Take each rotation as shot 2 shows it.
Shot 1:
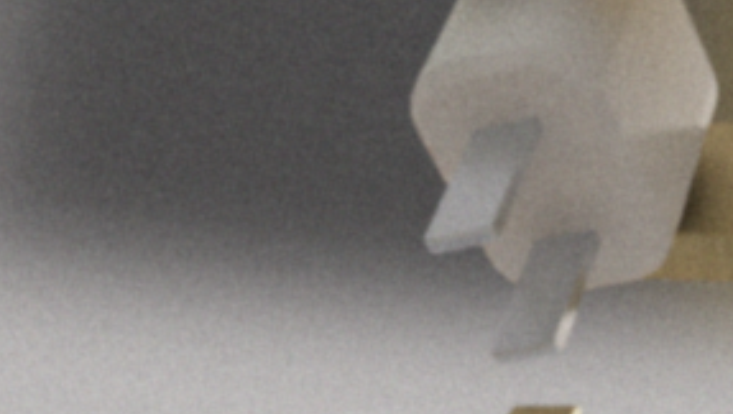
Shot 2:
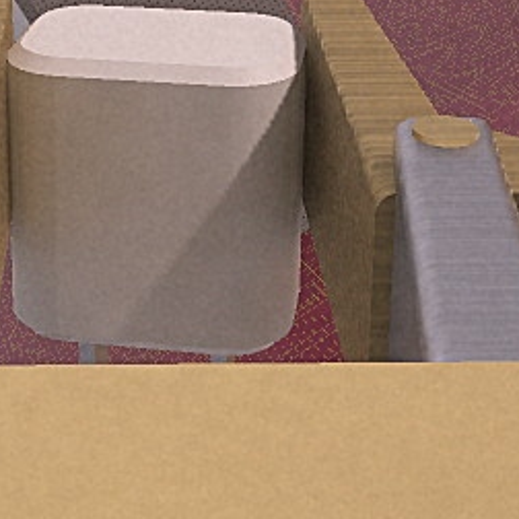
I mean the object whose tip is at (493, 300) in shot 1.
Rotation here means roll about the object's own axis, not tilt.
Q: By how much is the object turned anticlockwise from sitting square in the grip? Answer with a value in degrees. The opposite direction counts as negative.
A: -11

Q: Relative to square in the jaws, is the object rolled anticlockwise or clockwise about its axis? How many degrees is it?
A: 11° clockwise
